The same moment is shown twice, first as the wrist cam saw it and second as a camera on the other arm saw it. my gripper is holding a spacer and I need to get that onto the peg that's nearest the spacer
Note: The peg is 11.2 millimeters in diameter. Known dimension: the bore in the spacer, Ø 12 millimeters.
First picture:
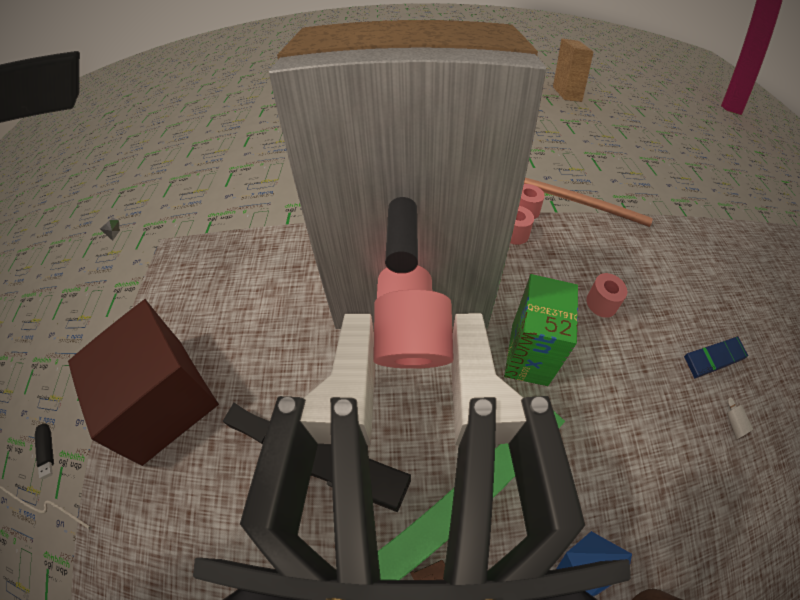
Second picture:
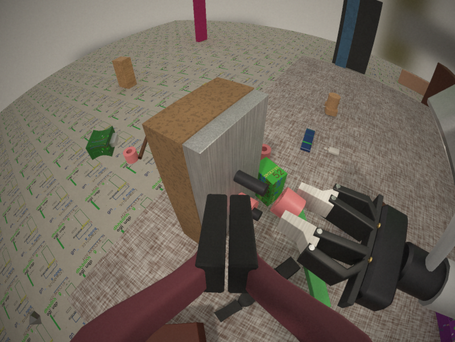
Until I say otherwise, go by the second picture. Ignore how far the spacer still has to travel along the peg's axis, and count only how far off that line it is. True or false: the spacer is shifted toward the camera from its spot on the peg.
False
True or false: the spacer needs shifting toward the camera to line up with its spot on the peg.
True
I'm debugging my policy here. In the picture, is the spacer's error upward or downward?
Downward
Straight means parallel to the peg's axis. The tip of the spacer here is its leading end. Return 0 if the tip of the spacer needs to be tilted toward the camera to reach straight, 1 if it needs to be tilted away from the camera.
1
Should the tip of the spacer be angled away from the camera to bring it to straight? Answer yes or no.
yes
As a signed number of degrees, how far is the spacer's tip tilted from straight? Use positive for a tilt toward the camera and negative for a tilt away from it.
+14.1°
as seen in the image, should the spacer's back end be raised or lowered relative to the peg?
it should be raised.
